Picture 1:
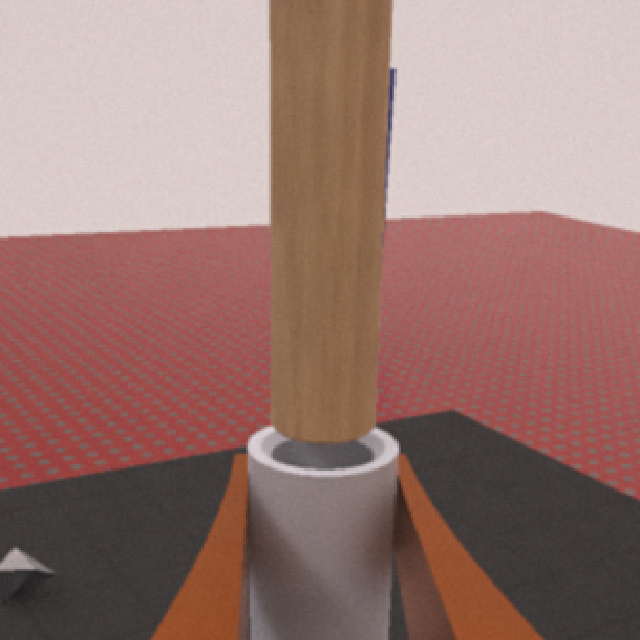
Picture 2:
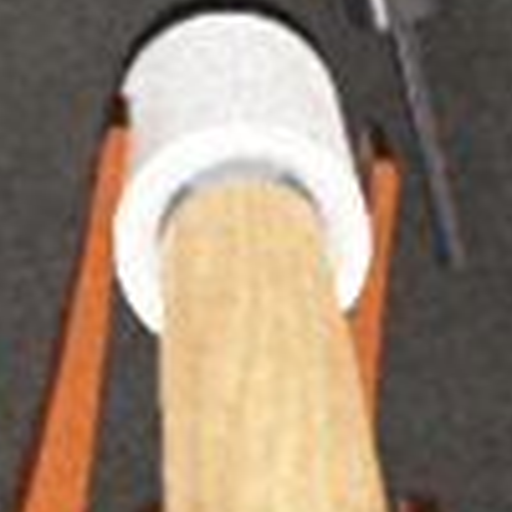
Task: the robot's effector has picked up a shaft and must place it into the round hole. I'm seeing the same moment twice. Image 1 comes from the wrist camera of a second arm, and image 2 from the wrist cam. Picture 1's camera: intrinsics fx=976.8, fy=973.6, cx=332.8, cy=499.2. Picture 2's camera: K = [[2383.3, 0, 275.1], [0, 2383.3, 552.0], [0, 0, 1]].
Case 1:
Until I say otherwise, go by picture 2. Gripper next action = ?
It's lined up and straight, so slide it straight in.
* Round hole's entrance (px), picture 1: (323,445)
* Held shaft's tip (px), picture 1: (323,427)
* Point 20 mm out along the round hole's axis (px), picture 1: (325,326)
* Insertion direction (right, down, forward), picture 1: [-0.02, 0.90, 0.43]
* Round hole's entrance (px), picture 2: (243,246)
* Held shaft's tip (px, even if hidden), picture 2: (244,259)
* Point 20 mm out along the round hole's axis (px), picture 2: (252,324)
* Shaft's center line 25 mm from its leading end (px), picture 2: (256,362)
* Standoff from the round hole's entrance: 3.3 mm
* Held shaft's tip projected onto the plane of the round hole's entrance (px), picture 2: (242,247)
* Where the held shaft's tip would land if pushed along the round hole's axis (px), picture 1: (322,445)
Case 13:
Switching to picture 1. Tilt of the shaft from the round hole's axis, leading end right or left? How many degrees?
0°
